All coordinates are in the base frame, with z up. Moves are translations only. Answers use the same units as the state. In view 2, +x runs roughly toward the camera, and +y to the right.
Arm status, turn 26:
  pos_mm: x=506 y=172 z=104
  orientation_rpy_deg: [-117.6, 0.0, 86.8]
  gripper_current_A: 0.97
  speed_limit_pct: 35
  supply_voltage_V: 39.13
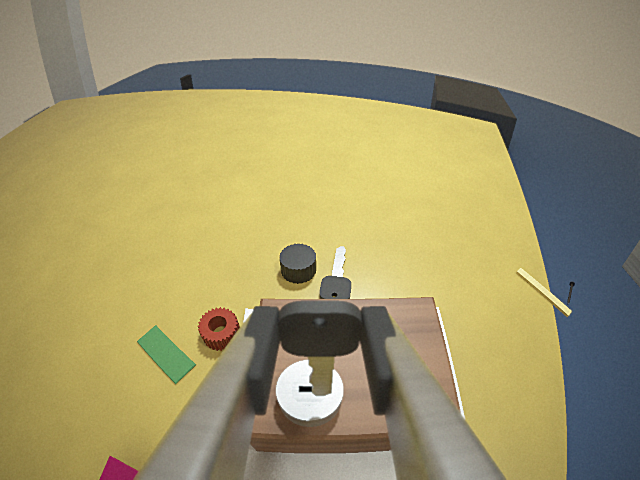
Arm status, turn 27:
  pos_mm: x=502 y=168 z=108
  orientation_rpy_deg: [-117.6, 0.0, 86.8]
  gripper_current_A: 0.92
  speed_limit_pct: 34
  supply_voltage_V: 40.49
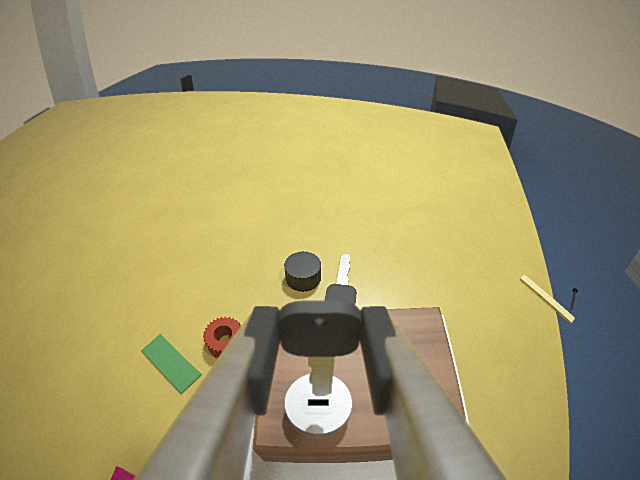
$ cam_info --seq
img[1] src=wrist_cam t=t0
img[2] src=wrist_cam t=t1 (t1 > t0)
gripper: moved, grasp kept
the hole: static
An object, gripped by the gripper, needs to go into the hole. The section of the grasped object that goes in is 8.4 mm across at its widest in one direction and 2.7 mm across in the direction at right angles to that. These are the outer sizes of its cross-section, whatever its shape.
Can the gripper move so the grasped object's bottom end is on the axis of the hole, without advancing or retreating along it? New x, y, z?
x=501 y=167 z=108
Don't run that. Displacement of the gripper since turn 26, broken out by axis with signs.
x=-4 y=-4 z=4
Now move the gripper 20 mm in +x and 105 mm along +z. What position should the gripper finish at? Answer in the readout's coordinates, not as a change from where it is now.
x=522 y=168 z=213
